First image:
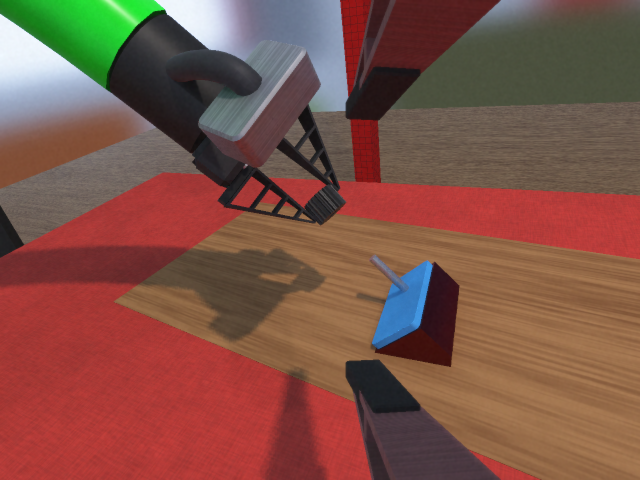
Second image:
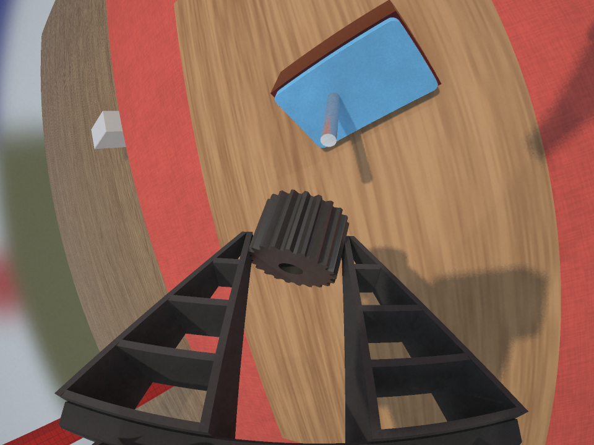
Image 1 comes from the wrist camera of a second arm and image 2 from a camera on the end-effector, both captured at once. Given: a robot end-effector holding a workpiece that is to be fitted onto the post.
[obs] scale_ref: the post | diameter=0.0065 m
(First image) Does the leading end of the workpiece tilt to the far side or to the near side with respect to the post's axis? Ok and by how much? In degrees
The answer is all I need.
11° to the near side
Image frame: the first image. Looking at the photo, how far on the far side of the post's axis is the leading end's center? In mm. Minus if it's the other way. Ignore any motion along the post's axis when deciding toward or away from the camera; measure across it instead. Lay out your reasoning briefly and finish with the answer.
The first image: leading end at (333, 213), post at (371, 257)
The second image: leading end at (306, 216), post at (328, 140)
Let g be the gap along the axis, d the offset away from the first image's camera, and s the offset downward in the first image
s ≈ -4.0 mm
In the first image it looks 41.9 mm out along the axis: 0.97 g + 0.24 d = 41.9
In the second image it looks 23.0 mm out along the axis: 0.59 g + 0.79 d + 0.18 s = 23.0
Solving: g = 43.9 mm, d = -2.7 mm
Final answer: -2.7
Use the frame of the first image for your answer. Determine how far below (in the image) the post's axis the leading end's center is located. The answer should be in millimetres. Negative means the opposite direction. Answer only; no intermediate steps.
-4.0
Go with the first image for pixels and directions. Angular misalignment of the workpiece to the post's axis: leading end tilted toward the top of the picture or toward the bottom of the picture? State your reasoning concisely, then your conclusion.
Leading end at (333, 213)
10 mm back along its center line: (324, 203)
If it were straight, that would be at (323, 204)
The difference has a component of 1.2 px toward the top of the picture
At about 1.38 px/mm, that's 1.2 / 1.38 = 0.9 mm
Its rear end leans asin(0.9 / 10) = 5° that way, so its leading end points toward the bottom of the picture
Final answer: Down
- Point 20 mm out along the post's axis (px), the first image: (352, 239)
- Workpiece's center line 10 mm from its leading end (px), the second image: (297, 245)
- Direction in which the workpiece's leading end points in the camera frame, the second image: [0.26, -0.84, 0.47]
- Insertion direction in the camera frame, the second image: [0.13, -0.77, 0.62]
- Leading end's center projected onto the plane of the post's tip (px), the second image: (320, 132)
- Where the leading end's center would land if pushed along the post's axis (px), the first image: (376, 254)
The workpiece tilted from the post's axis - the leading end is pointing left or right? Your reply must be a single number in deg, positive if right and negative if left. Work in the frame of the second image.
7
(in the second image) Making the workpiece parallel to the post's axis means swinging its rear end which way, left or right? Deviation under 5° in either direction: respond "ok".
Right
